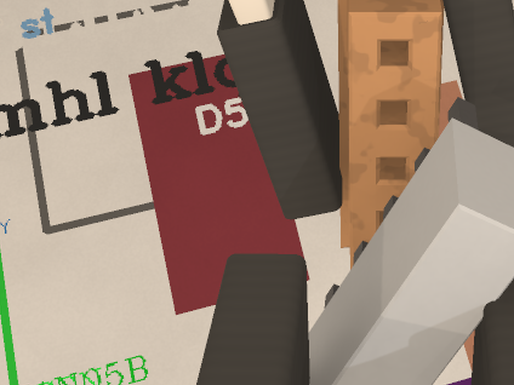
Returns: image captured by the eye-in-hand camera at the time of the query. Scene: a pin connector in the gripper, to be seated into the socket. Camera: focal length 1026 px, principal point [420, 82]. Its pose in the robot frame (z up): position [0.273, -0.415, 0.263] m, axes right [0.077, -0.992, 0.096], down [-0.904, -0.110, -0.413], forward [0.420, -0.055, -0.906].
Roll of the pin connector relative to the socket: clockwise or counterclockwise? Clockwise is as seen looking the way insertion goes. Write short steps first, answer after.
Across its leading end, its midline runs from [388, 201] to [404, 209]
Matched to the socket, that would run from [386, 205] to [406, 205]
So it's rolled about 28° clockwise
Answer: clockwise
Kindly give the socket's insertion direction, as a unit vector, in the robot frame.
[0.79, 0.06, -0.61]
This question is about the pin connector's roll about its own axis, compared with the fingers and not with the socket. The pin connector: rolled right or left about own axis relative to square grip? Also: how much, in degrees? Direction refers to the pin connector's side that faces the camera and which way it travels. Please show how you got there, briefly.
Across its leading end, its midline runs from [388, 201] to [404, 209]
Square in the fingers, that would run from [386, 205] to [406, 205]
So it's rolled about 28° right
Answer: 28° right
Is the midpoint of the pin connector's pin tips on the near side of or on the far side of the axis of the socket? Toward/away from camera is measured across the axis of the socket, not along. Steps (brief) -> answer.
Leading end at [396, 205], socket at [392, 171]
Gap along the axis ≈ 0.5 mm
Pushed straight in, it lands at [396, 203]
Its miss has a component of 32.3 px to the far side
Scale that way ≈ 6.67 px/mm
Offset = 32.3 / 6.67 = 4.8 mm
Answer: far side
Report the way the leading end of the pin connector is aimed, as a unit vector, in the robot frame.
[0.80, 0.02, -0.60]
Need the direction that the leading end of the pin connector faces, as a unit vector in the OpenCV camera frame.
[-0.01, -0.47, 0.88]
